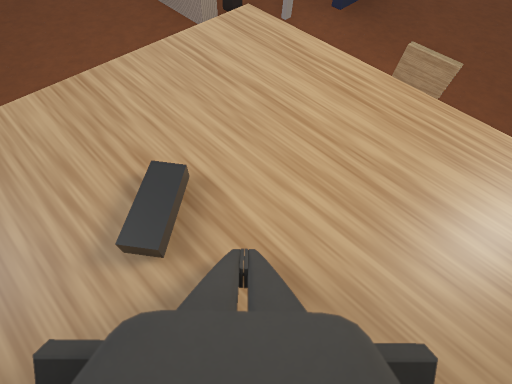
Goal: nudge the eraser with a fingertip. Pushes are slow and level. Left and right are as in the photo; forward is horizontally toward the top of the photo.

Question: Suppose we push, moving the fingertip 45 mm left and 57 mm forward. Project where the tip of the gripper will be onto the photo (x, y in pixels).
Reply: (177, 171)

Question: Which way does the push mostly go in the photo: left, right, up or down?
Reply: up

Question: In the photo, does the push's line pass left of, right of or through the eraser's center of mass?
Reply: Right of it

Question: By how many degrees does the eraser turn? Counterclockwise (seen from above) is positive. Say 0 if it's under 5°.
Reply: 26

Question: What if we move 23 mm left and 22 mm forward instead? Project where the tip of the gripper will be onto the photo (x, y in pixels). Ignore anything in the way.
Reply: (206, 219)

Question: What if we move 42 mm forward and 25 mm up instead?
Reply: (246, 168)

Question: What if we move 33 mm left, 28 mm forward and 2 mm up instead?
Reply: (189, 209)

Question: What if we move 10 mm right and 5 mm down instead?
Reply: (262, 260)

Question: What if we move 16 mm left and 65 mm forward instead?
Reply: (223, 163)

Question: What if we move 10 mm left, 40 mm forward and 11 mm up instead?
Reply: (228, 185)
